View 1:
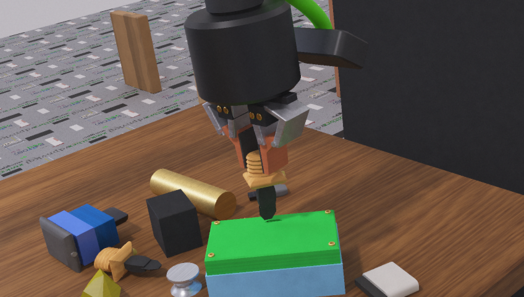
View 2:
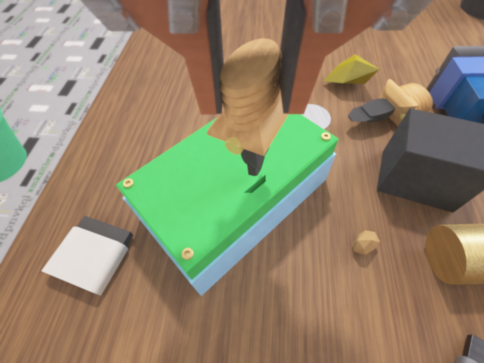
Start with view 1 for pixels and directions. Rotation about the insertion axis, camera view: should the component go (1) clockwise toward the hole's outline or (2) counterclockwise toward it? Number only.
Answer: 1
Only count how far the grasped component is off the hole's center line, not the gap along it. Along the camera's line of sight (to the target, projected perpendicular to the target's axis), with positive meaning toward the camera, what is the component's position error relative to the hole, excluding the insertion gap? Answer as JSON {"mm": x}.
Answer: {"mm": 3.1}
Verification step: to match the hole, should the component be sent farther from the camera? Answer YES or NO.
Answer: YES
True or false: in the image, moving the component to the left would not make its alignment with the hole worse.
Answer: False
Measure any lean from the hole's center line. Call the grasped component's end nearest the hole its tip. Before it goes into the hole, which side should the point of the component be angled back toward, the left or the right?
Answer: It should be angled back toward the right.
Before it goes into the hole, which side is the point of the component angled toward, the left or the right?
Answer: It's angled toward the left.
